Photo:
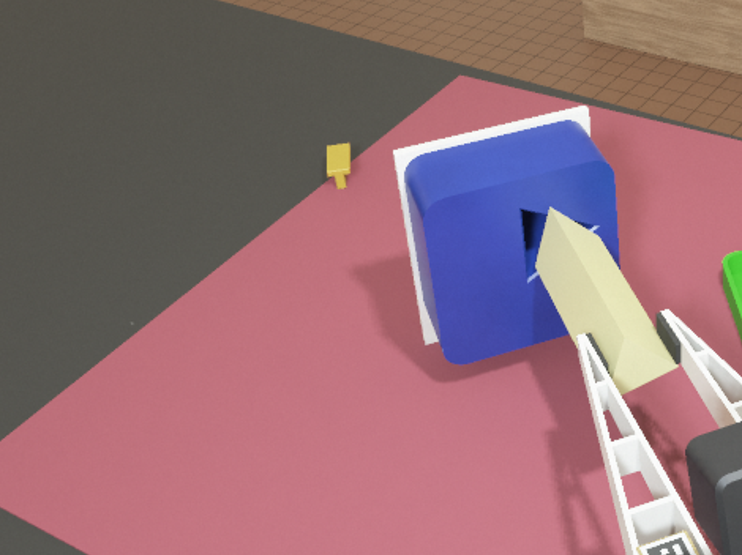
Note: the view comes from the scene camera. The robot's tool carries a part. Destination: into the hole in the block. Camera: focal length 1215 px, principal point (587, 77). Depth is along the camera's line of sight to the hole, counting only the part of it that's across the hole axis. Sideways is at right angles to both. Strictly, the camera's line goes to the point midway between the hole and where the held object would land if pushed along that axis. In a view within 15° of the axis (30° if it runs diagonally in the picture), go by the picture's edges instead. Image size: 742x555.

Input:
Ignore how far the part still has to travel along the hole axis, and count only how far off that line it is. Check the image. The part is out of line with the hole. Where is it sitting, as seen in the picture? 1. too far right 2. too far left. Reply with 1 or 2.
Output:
1
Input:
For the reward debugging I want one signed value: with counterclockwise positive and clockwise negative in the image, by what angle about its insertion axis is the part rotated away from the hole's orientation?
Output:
-17°
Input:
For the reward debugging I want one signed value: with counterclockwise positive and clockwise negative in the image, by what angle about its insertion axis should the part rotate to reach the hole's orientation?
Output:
17°
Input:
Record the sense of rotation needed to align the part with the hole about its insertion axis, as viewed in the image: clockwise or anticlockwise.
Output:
anticlockwise
